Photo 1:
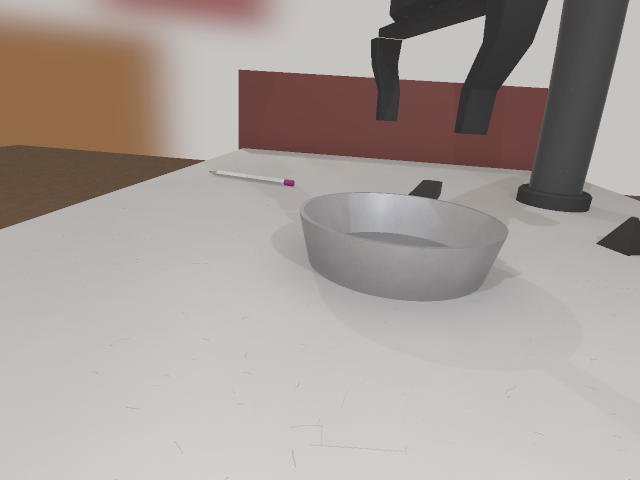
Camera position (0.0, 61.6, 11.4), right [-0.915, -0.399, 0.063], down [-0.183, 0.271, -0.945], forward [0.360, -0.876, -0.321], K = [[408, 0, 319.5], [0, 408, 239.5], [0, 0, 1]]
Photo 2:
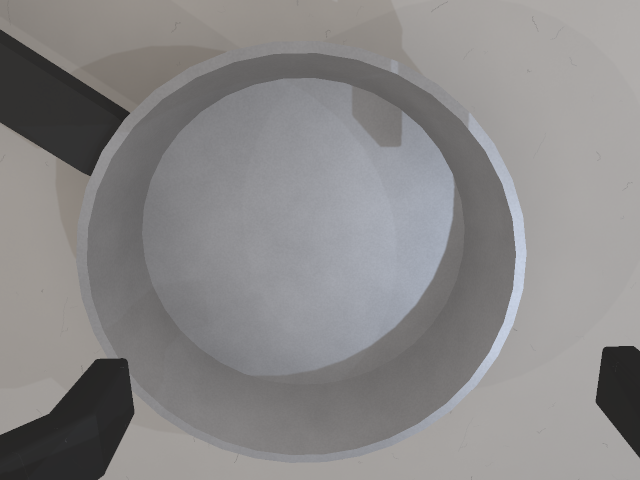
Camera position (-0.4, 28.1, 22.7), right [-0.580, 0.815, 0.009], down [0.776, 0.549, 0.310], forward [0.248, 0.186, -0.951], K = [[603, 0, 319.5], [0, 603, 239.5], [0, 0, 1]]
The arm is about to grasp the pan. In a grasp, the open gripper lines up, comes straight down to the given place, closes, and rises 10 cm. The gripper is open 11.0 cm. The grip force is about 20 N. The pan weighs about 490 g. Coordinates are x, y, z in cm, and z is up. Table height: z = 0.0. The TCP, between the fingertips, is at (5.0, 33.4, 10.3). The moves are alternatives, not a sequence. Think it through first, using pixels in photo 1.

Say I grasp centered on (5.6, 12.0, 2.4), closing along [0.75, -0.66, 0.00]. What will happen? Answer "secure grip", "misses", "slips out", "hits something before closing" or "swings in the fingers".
Open fingertips: (410, 181) and (473, 201)
Their height above the table: 2.4 cm
Way in: clear.
The fingers overlap it by 1.1 cm from their tips.
They meet a corner or a slope.
That's too steep for friction to hold.
Answer: slips out

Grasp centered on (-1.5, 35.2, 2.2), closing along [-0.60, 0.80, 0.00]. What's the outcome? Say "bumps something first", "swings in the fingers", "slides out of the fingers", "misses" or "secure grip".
Open fingertips: (454, 240) and (569, 312)
Their height above the table: 2.2 cm
Way in: clear.
The fingers overlap it by 1.6 cm from their tips.
Width at the pads: 1.7 cm
Once gripped, the pads press on it about 30° from head-on.
Weight: about 490 g
Center of mass: (398, 242), 7.5 cm horizontally from the middle of where it's gripped
That's more twist than the pads can resist.
Answer: swings in the fingers
